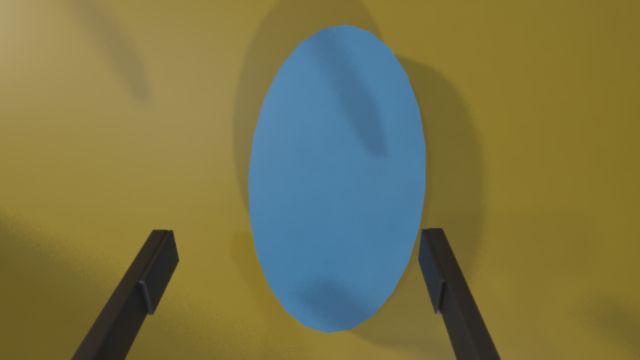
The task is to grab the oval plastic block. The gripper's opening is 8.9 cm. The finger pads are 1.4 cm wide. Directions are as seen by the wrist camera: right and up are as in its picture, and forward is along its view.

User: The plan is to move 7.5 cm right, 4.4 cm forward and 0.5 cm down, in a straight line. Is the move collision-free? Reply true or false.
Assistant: false
